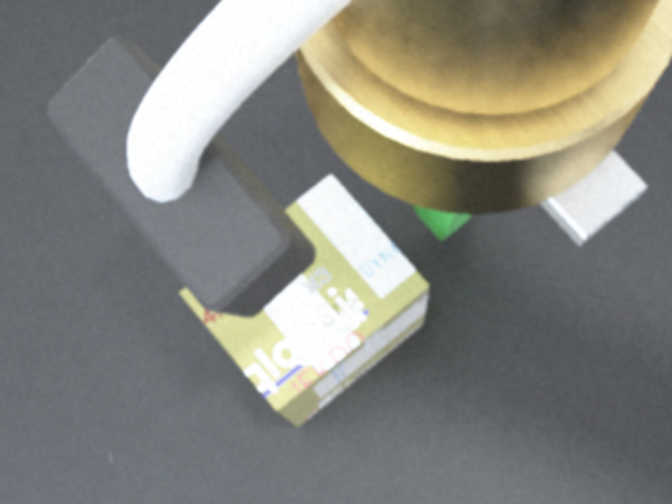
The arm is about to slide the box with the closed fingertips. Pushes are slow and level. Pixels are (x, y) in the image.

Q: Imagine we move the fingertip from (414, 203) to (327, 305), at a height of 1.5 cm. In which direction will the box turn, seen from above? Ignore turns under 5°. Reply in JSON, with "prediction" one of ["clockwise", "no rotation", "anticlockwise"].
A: {"prediction": "no rotation"}
